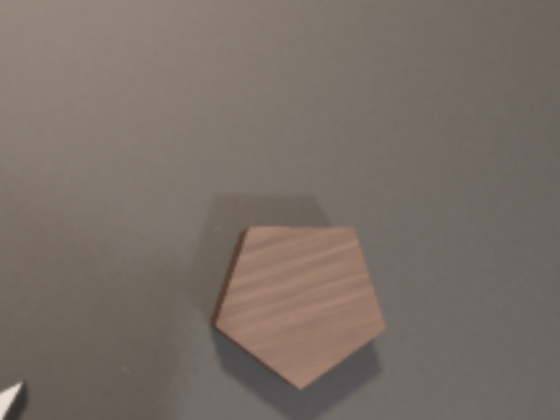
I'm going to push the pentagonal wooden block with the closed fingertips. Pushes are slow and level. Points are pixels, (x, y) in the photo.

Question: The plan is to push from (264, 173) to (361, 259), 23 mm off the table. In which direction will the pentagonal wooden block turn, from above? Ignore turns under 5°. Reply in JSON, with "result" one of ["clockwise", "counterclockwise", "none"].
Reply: {"result": "clockwise"}
